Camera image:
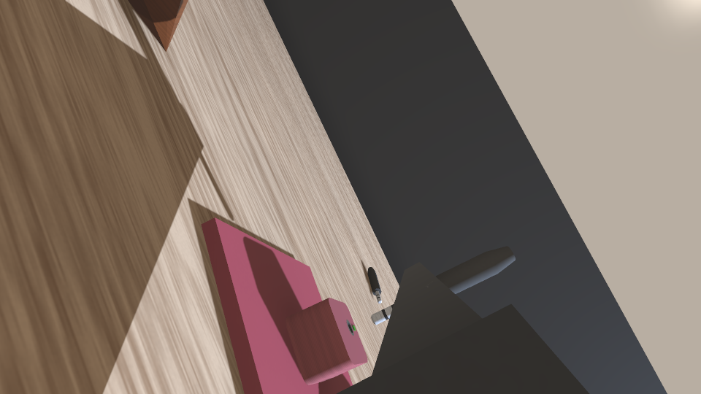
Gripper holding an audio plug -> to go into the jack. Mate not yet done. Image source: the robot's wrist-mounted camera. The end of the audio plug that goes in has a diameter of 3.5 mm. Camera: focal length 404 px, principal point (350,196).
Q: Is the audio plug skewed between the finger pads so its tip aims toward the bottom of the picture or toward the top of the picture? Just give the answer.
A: Up
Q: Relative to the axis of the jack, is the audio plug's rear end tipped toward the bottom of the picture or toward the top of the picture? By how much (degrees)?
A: 1.3° up
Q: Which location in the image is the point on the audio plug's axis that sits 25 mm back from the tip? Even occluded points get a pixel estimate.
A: (440,287)
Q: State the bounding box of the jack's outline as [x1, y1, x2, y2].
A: [347, 322, 352, 333]
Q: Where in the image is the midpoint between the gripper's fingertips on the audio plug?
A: (424,287)
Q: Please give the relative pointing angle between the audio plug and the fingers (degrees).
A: 92.0
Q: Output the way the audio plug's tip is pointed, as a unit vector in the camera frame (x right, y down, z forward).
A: [-0.89, 0.45, 0.05]
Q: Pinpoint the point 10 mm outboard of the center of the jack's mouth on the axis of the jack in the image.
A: (377,315)
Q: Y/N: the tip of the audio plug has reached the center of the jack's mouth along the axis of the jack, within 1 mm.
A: No
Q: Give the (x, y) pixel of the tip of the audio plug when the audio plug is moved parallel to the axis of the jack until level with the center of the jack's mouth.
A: (352,329)
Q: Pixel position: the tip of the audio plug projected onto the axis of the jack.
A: (370,318)
